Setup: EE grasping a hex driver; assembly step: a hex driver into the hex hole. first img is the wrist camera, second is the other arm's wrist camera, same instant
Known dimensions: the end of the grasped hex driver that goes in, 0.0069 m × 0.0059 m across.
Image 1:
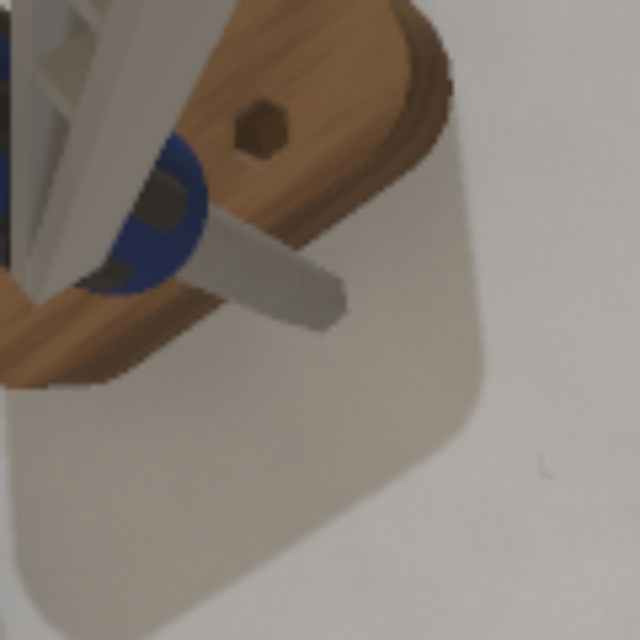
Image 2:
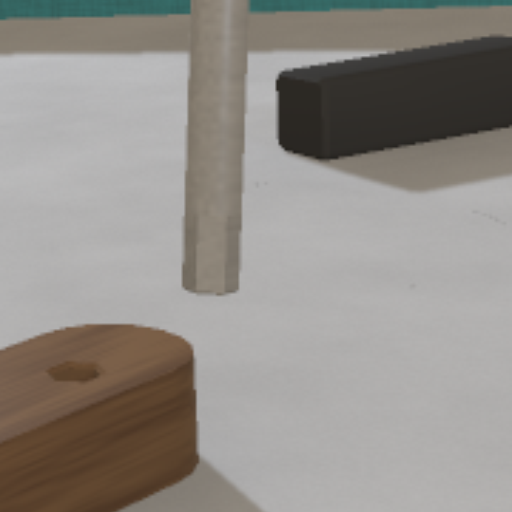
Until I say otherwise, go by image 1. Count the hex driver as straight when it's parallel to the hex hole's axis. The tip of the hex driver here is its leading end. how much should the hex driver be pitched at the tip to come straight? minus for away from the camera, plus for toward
+5°
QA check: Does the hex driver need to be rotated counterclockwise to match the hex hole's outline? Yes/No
No
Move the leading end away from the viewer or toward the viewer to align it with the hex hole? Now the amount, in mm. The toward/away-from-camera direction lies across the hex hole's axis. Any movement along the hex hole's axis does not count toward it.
Away, 16.3 mm
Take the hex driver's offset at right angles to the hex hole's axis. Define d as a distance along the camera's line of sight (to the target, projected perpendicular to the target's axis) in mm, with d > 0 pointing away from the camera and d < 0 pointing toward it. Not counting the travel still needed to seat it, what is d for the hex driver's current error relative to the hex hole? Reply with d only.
-16.3
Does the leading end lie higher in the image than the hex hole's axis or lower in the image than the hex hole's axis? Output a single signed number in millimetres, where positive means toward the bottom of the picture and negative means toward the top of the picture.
17.4
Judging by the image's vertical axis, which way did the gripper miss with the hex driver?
Down
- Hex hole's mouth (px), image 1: [258, 130]
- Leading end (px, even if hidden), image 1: [319, 302]
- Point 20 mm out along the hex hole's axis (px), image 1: [187, 113]
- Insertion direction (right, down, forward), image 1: [0.46, 0.09, 0.88]
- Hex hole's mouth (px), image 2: [75, 371]
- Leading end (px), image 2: [210, 291]
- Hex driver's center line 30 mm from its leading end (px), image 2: [218, 51]
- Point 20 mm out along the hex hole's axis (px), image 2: [67, 235]
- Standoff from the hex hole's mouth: 16.3 mm
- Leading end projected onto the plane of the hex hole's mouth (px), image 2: [215, 411]
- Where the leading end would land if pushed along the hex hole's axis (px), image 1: [370, 303]
